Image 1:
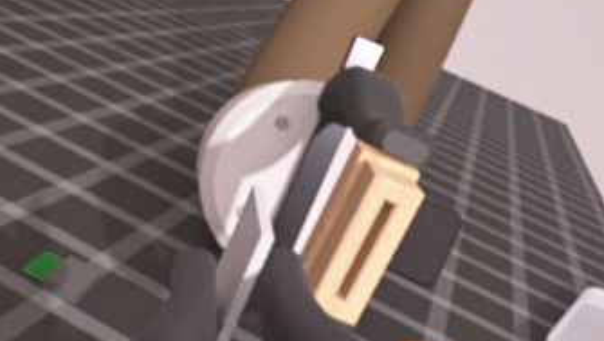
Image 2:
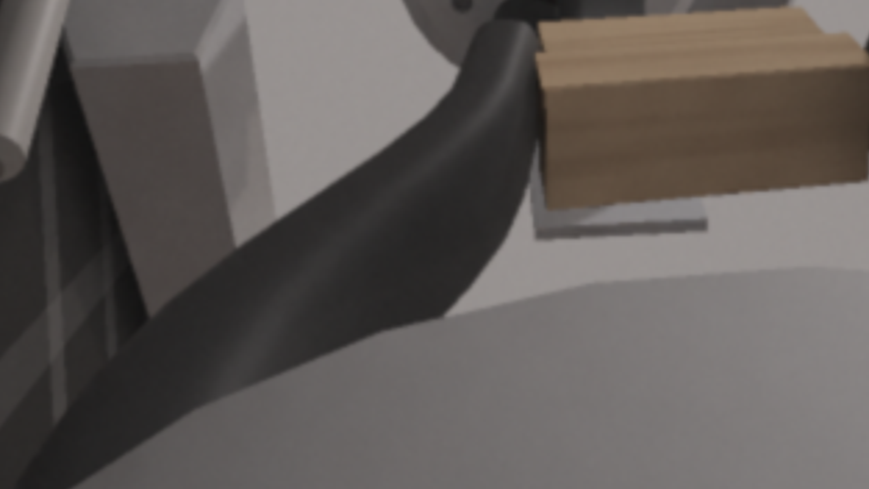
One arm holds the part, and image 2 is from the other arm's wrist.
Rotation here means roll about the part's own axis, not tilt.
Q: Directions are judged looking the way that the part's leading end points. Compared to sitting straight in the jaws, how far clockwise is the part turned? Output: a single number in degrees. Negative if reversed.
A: +21
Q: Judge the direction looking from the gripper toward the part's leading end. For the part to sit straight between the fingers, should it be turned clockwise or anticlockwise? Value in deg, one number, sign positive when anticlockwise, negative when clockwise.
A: +21
